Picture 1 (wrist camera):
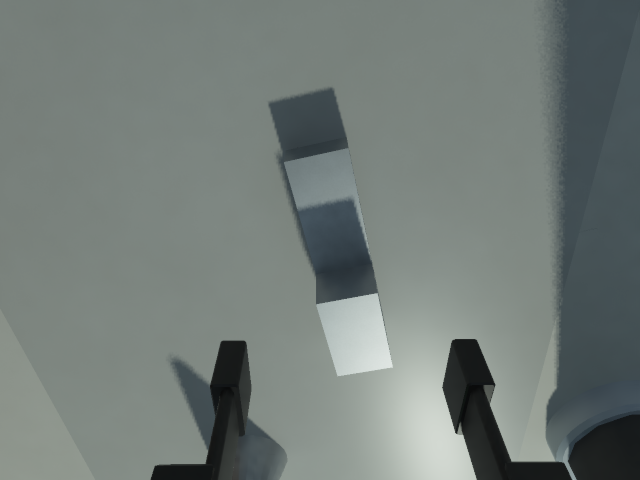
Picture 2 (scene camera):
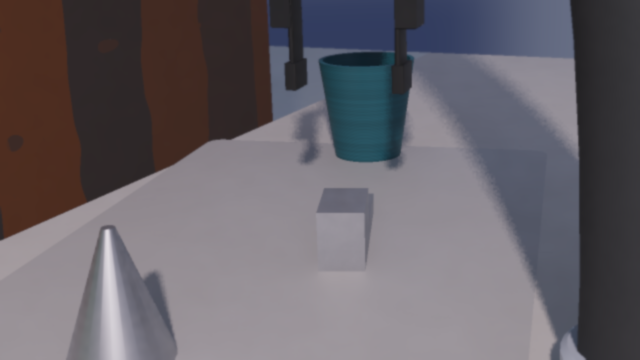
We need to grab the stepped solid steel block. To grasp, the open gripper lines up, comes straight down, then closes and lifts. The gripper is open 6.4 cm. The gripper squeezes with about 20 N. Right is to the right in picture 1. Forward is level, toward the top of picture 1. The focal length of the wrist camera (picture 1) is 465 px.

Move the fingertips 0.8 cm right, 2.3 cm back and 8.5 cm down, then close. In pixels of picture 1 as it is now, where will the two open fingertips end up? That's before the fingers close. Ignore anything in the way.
(289, 269) and (415, 269)

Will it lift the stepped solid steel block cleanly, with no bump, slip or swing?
Yes.

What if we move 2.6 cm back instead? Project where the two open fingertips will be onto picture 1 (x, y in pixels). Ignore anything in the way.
(254, 417) and (435, 416)

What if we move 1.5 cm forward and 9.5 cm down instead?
(270, 193) and (403, 193)

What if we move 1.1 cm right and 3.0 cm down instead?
(289, 305) and (457, 305)

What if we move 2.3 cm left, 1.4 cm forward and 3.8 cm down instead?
(197, 263) and (366, 262)

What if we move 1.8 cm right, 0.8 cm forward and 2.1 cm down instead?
(305, 304) and (486, 303)

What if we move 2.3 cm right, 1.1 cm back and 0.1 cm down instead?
(320, 384) and (507, 383)

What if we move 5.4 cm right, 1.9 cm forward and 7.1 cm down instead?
(390, 210) and (537, 209)
